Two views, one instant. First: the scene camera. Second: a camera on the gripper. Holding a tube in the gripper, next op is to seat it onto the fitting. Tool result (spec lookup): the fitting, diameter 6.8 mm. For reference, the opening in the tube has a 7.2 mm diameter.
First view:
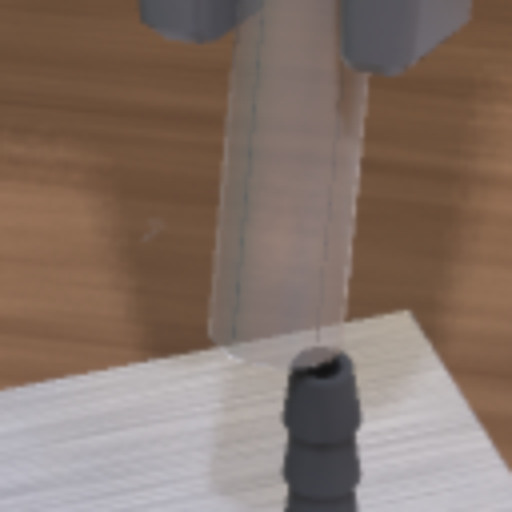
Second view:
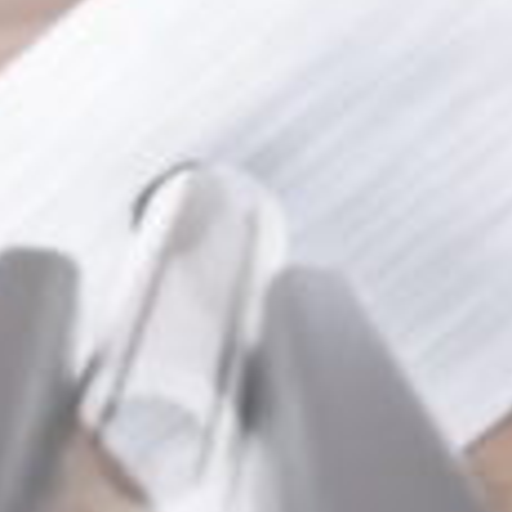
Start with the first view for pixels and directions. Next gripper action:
Swing the tube's tail end 5 degrees to the left and 11 degrees toward the viewer, pivoting on its leading end. Shift the tube 4.0 mm to the right and 1.8 mm toward the viewer. Then guide it straight on.

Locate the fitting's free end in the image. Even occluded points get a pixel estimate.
[322, 366]

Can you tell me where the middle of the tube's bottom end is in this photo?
[274, 339]

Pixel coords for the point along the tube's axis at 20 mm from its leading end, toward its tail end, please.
[295, 121]

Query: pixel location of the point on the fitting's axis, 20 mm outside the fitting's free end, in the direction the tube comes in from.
[323, 169]

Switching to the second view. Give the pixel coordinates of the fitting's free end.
[163, 225]

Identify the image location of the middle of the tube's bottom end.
[215, 231]

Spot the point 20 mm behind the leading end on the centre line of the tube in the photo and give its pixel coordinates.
[188, 324]

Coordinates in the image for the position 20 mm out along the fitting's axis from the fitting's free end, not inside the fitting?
[131, 256]

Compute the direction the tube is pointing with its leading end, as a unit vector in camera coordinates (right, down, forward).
[0.11, -0.24, 0.96]

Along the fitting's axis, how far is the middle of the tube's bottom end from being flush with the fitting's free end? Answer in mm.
1.3 mm

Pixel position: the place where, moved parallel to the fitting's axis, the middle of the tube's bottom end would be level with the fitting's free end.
[216, 230]

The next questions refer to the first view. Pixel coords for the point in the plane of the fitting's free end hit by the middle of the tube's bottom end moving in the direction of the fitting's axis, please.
[274, 351]
